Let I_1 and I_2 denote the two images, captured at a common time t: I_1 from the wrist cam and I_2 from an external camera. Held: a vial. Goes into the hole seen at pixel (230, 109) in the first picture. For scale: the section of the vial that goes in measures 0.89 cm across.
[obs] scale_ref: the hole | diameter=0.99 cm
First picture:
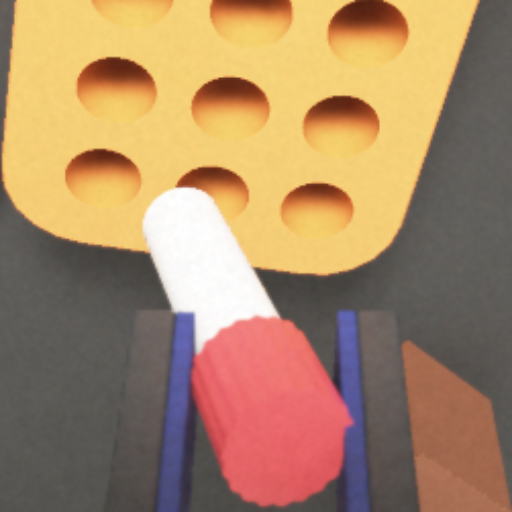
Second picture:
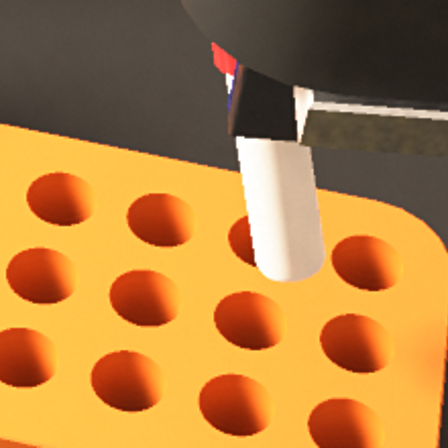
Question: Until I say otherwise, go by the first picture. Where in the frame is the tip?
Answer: [180, 220]
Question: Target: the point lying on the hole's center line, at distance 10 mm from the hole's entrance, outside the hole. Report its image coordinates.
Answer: [227, 158]
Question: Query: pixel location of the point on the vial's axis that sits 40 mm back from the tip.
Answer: [280, 430]
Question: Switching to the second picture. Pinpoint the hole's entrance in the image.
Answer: [250, 320]
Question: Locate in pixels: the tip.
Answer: [291, 264]
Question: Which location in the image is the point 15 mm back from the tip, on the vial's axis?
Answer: [276, 164]
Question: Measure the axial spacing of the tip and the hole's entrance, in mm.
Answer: 18.2 mm
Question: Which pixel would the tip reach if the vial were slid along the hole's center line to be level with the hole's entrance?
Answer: [272, 352]
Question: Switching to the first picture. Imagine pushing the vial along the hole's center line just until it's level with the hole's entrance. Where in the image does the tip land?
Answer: [190, 125]
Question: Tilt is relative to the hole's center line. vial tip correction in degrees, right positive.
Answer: 15.0
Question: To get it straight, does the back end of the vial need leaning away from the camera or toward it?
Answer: Away from the camera
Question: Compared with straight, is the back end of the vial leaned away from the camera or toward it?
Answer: Toward the camera
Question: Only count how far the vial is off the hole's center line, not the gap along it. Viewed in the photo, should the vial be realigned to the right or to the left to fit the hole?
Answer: Right
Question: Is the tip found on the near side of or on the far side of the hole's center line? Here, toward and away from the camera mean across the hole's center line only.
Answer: Far side
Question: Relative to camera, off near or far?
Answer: Far
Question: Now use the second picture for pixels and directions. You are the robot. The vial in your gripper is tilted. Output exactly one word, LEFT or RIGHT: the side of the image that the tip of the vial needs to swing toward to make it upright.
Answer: LEFT
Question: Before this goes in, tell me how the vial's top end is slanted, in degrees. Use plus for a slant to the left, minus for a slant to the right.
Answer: +17.3°
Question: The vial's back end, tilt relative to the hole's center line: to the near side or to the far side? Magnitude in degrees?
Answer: Far side, 13.4 degrees
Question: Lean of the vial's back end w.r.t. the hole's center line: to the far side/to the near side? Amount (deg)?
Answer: Far side, 13.4 degrees
